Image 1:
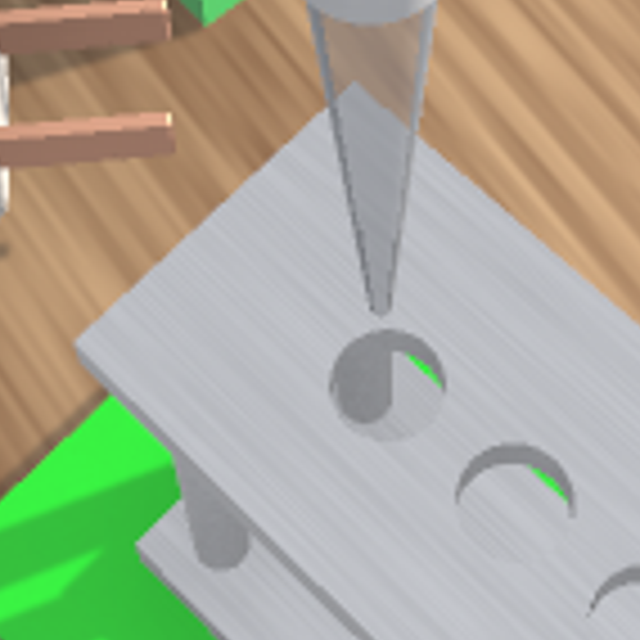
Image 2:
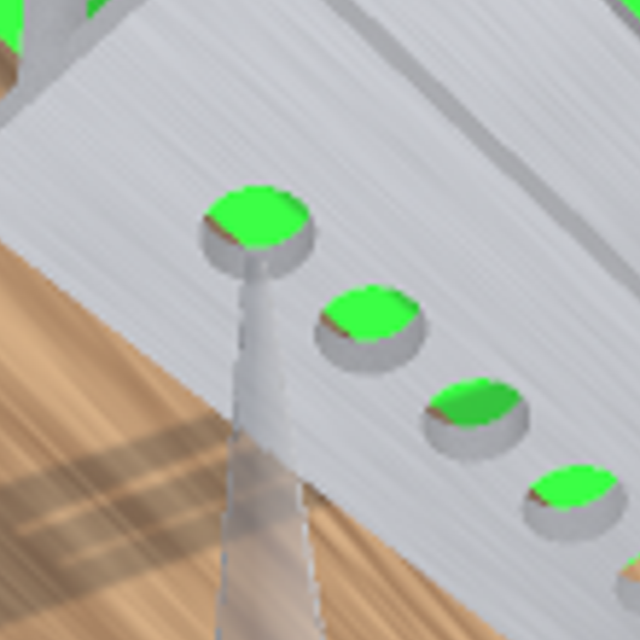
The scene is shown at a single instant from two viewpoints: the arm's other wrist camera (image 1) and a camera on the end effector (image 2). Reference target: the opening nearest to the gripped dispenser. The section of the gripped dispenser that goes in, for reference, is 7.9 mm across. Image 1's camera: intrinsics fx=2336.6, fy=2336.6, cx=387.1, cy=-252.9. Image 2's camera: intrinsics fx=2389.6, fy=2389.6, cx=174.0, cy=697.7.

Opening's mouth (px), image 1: (387, 385)
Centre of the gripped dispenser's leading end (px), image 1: (380, 306)
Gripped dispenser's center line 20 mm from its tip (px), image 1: (376, 181)
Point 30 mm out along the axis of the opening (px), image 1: (383, 206)
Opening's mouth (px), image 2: (257, 235)
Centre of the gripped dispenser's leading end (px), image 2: (255, 264)
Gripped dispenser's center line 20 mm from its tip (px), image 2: (263, 457)
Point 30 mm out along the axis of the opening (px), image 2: (268, 519)
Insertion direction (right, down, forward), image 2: [0.00, -0.73, 0.68]
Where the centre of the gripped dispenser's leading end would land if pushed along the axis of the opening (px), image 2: (253, 201)
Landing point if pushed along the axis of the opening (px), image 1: (381, 346)

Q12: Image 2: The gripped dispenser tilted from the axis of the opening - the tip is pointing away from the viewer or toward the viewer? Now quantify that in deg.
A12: 0°

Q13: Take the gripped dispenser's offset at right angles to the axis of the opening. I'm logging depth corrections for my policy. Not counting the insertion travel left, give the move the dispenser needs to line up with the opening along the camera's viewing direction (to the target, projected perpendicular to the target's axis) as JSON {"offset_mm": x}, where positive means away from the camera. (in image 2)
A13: {"offset_mm": 3}

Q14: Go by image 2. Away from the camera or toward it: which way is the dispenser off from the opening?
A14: toward

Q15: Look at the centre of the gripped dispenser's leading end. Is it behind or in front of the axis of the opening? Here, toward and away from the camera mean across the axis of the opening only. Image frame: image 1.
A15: Behind

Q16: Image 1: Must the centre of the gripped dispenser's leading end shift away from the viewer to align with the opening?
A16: No
